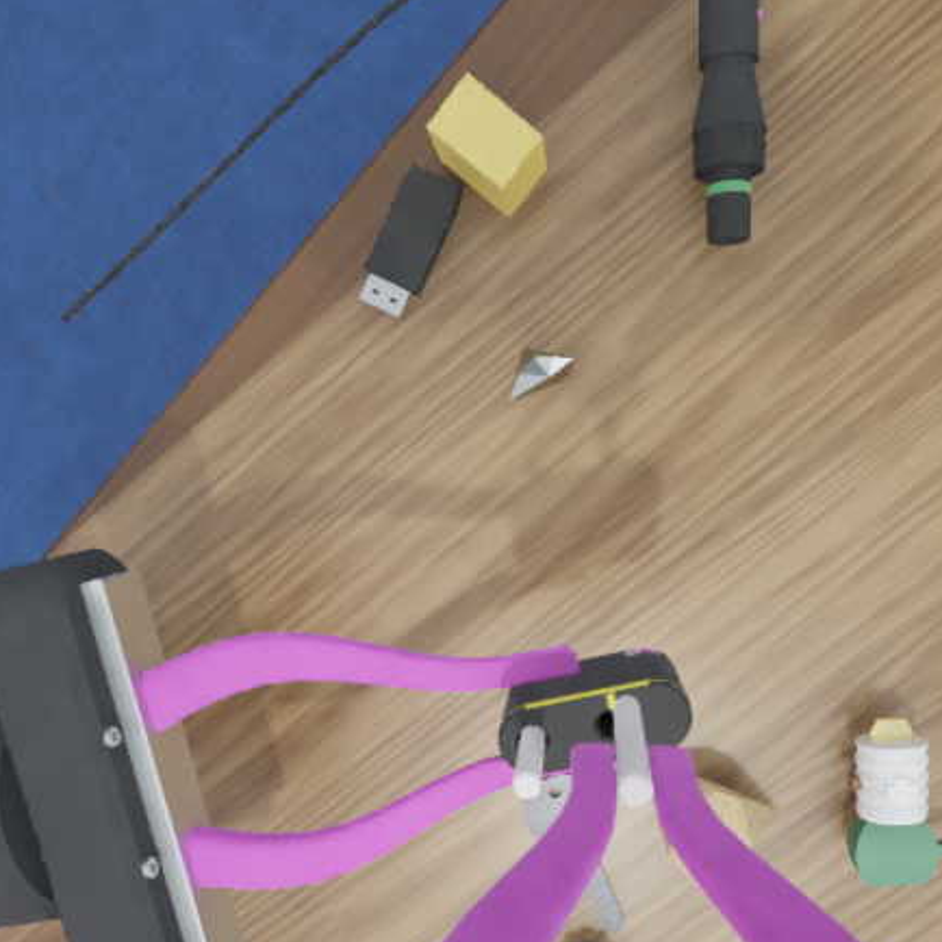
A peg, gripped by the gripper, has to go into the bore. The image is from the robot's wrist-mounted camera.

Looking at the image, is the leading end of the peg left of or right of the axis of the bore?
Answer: Right

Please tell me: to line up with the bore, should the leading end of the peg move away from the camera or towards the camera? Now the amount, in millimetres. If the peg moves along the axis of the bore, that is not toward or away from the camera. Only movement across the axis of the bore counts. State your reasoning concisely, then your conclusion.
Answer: Tip at [626, 707], bore at [611, 725]
Gap along the axis ≈ 8.8 mm
Pushed straight in, it lands at [624, 697]
Its miss has a component of 26.2 px towards the camera
Scale that way ≈ 4.5 px/mm
Offset = 26.2 / 4.5 = 5.8 mm
Answer: 5.8 mm away

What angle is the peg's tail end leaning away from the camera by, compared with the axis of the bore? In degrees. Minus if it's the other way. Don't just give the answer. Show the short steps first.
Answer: If it were straight, the peg would be seen about 15° from end-on
It's seen about 13° from end-on
Its tail end leans 15 - 13 = 2° towards the camera, so its tip points away from the camera
Answer: -2
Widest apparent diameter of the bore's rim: 31 px
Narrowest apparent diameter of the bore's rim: 30 px
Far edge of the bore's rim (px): [613, 740]
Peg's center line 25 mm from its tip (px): [629, 737]
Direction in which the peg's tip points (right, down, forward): [0.10, -0.14, 0.99]
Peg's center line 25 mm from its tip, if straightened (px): [633, 742]
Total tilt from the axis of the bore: 3°
